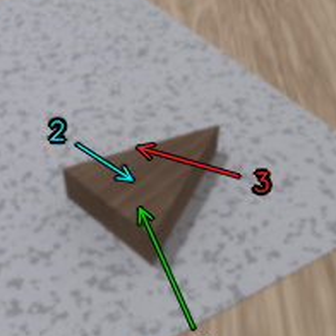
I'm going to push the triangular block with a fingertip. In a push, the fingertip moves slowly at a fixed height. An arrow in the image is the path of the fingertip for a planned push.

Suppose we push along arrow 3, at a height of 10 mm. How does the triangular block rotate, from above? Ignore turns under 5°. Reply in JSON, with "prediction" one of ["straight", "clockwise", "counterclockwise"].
{"prediction": "counterclockwise"}
